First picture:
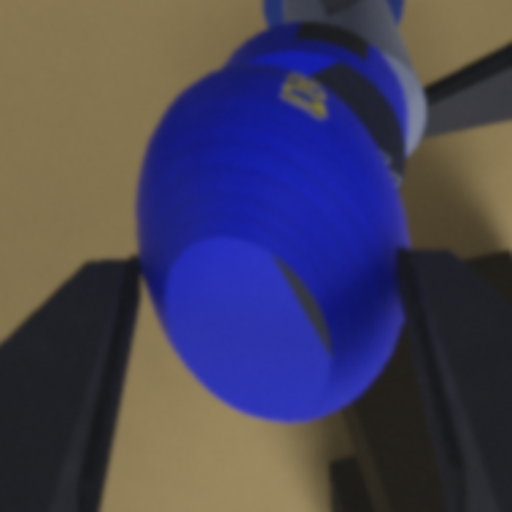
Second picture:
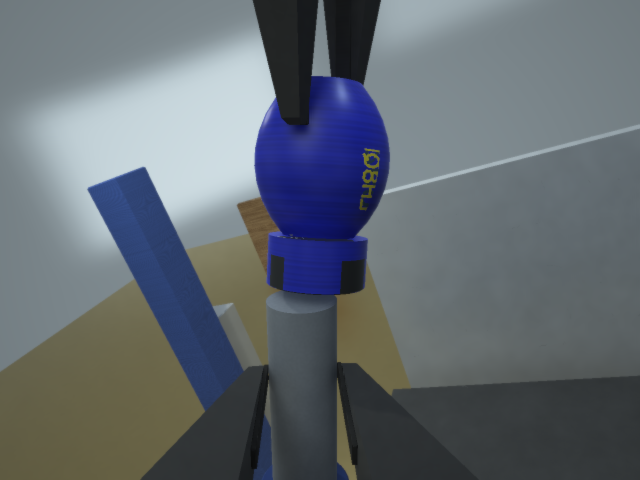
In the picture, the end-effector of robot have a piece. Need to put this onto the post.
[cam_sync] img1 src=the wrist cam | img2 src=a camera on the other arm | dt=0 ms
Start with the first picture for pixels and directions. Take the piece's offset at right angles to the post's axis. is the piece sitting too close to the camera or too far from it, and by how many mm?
too close to the camera, 1.9 mm
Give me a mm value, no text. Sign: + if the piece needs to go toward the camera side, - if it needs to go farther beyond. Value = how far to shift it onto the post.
-1.9
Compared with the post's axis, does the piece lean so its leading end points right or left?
right
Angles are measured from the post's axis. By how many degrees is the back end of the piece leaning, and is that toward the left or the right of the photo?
8°, toward the left.
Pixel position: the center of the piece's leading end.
[308, 116]
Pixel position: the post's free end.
[358, 114]
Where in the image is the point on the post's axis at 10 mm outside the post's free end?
[364, 140]
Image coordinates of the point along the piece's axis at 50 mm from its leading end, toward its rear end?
[258, 292]
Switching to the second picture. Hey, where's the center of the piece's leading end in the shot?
[315, 284]
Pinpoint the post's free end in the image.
[301, 299]
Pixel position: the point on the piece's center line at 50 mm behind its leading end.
[325, 109]
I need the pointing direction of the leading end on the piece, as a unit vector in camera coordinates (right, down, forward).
[-0.05, 0.99, 0.10]
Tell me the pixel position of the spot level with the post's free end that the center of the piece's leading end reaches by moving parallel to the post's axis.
[315, 291]
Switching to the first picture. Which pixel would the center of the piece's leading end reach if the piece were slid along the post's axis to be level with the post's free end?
[308, 110]
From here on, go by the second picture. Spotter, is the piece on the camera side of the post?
No
